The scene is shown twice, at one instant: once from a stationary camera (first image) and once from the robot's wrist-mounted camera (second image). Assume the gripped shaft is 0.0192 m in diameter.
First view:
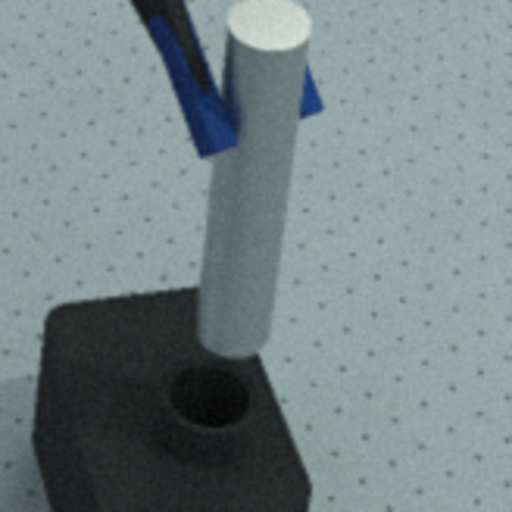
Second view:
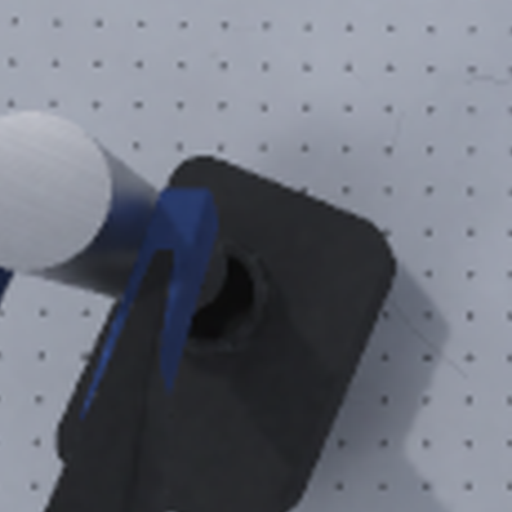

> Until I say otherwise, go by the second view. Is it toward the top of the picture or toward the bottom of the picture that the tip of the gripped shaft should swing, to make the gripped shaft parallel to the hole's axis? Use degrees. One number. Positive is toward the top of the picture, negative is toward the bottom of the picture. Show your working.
Tip at (178, 267)
50 mm back along its center line: (123, 239)
If it were straight, that would be at (107, 240)
The difference has a component of 1.4 px toward the top of the picture
At about 6.15 px/mm, that's 1.4 / 6.15 = 0.2 mm
Its rear end leans asin(0.2 / 50) = 0° that way
So: 0
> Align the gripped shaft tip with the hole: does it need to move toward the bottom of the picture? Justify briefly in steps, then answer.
Tip at (178, 267), hole at (206, 294)
Gap along the axis ≈ 26.0 mm
Pushed straight in, it lands at (205, 277)
Its miss has a component of 17.1 px toward the top of the picture
Scale that way ≈ 4.43 px/mm
Offset = 17.1 / 4.43 = 3.9 mm
So: yes
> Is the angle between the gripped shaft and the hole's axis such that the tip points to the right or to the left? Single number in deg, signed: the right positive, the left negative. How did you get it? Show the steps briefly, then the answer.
Tip at (178, 267)
50 mm back along its center line: (123, 239)
If it were straight, that would be at (107, 240)
The difference has a component of 15.8 px to the right
At about 6.28 px/mm, that's 15.8 / 6.28 = 2.5 mm
Its rear end leans asin(2.5 / 50) = 3° that way, so its tip points to the left
So: -3
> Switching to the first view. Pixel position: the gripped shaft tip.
(232, 328)
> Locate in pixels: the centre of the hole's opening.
(210, 392)
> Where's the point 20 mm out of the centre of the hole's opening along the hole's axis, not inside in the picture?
(219, 336)
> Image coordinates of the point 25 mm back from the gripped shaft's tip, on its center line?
(241, 257)
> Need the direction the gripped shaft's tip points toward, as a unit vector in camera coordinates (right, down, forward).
[-0.07, 0.84, 0.54]
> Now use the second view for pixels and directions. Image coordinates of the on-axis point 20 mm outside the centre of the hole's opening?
(186, 288)
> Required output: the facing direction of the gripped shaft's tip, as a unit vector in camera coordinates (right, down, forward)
[-0.10, 0.11, 0.99]
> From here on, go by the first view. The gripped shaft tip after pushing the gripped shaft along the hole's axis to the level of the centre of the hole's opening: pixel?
(220, 401)
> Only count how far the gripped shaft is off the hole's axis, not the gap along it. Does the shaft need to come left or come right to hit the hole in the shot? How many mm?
Left, 3.0 mm
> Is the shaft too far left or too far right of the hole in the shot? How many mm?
Right, 3.0 mm
